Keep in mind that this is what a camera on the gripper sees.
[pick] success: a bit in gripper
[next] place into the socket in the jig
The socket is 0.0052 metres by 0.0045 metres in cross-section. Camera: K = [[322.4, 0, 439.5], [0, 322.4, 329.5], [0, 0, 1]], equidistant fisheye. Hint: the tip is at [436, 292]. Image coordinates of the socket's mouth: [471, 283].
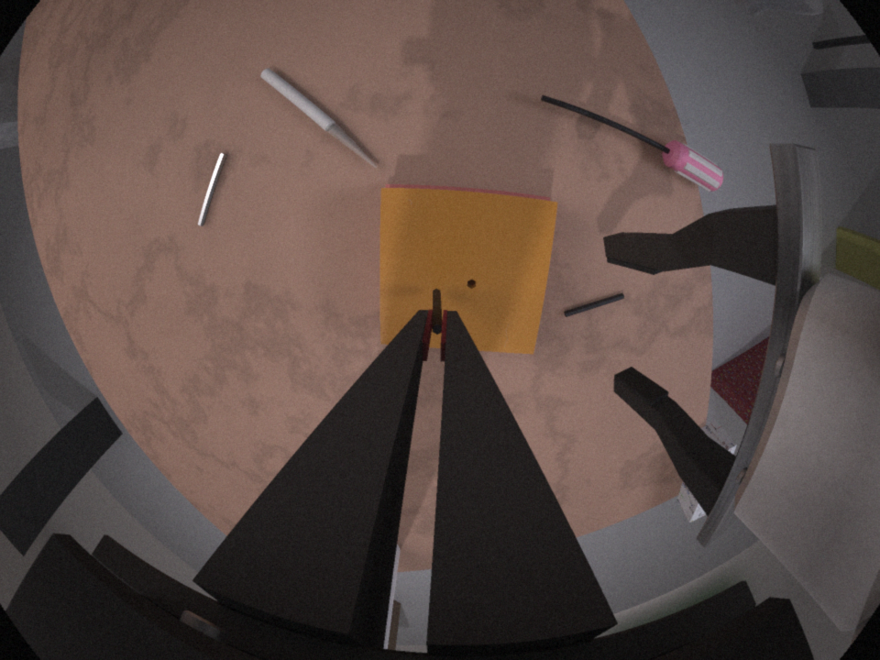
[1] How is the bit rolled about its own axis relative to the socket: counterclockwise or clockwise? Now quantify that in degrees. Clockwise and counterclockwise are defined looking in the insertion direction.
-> Hard to tell from this view: probably between 4° clockwise and 24° counterclockwise. I'd look again from closer, or from another side.
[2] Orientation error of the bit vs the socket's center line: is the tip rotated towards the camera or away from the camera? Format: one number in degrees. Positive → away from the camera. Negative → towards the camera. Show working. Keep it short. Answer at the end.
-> Tip at [436, 292]
30 mm back along its center line: [437, 316]
If it were straight, that would be at [432, 314]
The difference has a component of 1.9 px away from the camera
At about 2.26 px/mm, that's 1.9 / 2.26 = 0.8 mm
Its back end leans asin(0.8 / 30) = 2° that way, so its tip points towards the camera
=> -2
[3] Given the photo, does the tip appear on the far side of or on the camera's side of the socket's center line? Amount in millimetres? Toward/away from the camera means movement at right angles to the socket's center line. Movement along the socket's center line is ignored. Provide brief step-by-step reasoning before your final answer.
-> Tip at [436, 292], socket at [471, 283]
Gap along the axis ≈ 5.4 mm
Pushed straight in, it lands at [437, 289]
Its miss has a component of 5.1 px away from the camera
Scale that way ≈ 1.87 px/mm
Offset = 5.1 / 1.87 = 2.7 mm
=> 2.7 mm to the far side
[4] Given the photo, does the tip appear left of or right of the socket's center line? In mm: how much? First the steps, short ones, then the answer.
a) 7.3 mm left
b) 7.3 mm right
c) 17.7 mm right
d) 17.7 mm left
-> Tip at [436, 292], socket at [471, 283]
Gap along the axis ≈ 5.4 mm
Pushed straight in, it lands at [437, 289]
Its miss has a component of 34.7 px left
Scale that way ≈ 1.96 px/mm
Offset = 34.7 / 1.96 = 17.7 mm
=> d
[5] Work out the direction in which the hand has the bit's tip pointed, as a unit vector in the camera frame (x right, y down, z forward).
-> [-0.02, -0.44, 0.90]
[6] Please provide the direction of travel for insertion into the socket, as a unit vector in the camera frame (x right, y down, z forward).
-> [0.04, -0.41, 0.91]
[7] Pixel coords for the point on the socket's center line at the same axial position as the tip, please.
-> [472, 286]
